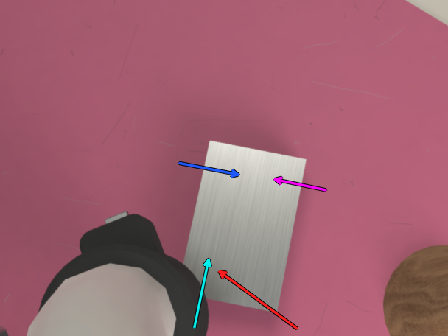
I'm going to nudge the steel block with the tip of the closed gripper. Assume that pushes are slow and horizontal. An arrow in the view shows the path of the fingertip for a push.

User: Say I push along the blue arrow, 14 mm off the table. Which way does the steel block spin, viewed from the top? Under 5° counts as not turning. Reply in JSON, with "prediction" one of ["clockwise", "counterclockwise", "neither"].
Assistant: {"prediction": "clockwise"}
